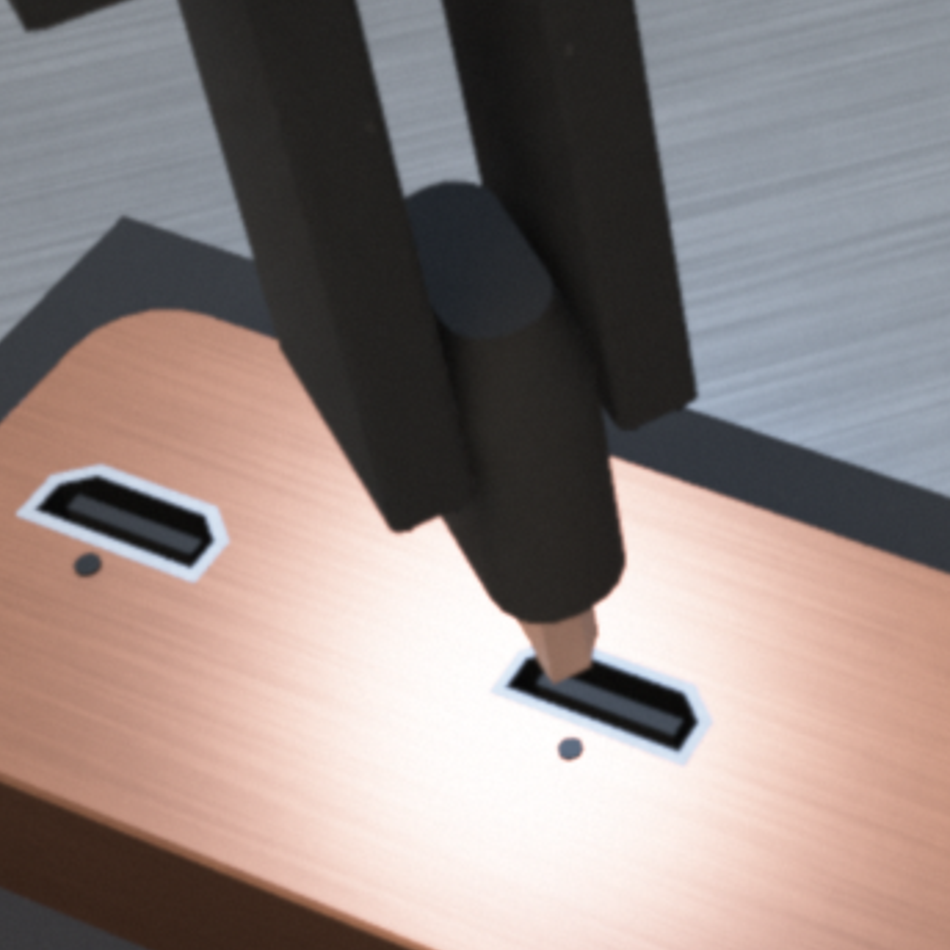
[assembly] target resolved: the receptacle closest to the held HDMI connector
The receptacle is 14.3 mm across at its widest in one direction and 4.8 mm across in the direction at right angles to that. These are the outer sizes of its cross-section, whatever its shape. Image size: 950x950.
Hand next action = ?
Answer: Swing the held HDMI connector's upper end 2.7° farther from the camera, pivoting on its bottom. Twist it 34.2° counterclockwise, as seen from its upper end. Move the held HDMI connector 3.5 mm right and 1.5 mm closer to the camera. Then guide it straight in.

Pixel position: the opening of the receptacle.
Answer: (608, 695)

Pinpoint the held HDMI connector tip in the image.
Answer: (540, 599)

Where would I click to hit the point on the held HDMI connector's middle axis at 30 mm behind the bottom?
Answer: (481, 315)

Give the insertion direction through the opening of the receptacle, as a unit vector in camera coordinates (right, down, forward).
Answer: [-0.02, 0.74, 0.67]

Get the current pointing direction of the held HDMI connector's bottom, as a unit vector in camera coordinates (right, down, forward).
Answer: [-0.02, 0.71, 0.71]

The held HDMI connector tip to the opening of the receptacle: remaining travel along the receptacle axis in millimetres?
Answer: 10.1 mm

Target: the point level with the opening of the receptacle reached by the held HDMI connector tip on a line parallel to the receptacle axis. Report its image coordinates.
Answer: (556, 688)
